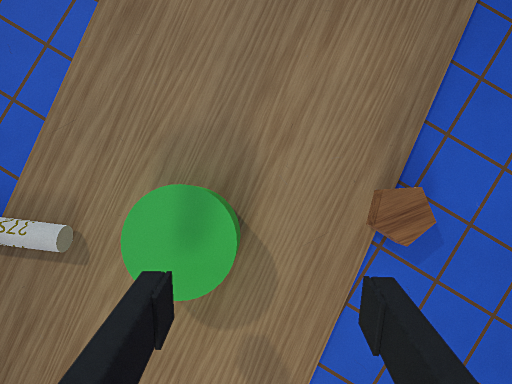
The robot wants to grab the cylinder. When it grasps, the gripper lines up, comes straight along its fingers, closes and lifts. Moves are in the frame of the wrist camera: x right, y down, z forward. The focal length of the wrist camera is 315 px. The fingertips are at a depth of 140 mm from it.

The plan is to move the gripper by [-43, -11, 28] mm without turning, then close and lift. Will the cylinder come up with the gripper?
Yes.
